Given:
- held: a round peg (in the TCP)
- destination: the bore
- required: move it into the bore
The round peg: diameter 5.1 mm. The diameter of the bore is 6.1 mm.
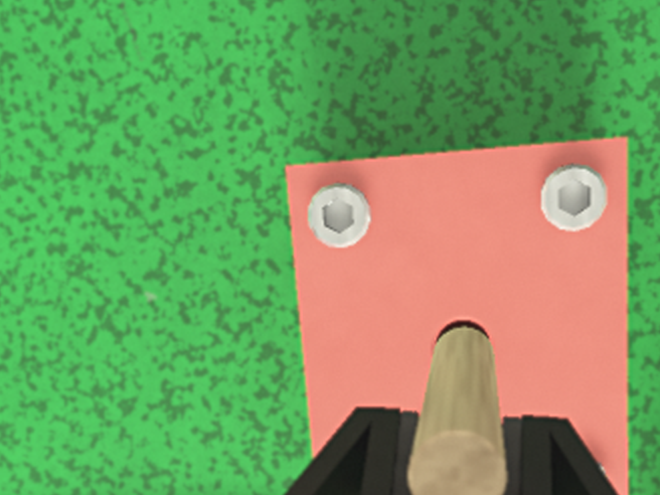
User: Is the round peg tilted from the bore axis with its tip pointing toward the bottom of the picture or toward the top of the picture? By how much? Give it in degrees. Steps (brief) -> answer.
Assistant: Tip at [463, 357]
30 mm back along its center line: [457, 468]
If it were straight, that would be at [457, 468]
The difference has a component of 0.0 px toward the top of the picture
At about 17.6 px/mm, that's 0.0 / 17.6 = 0.0 mm
Its rear end leans asin(0.0 / 30) = 0° that way
Final answer: 0°

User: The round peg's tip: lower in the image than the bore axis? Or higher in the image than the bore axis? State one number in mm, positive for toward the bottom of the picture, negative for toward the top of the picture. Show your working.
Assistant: Tip at [463, 357], bore at [462, 347]
Gap along the axis ≈ 26.4 mm
Pushed straight in, it lands at [466, 308]
Its miss has a component of 38.9 px toward the top of the picture
Scale that way ≈ 9.06 px/mm
Offset = 38.9 / 9.06 = 4.3 mm
Final answer: -4.3
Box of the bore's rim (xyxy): [435, 320, 490, 374]
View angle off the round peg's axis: 12°
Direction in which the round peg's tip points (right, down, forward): [0.13, -0.28, 0.95]
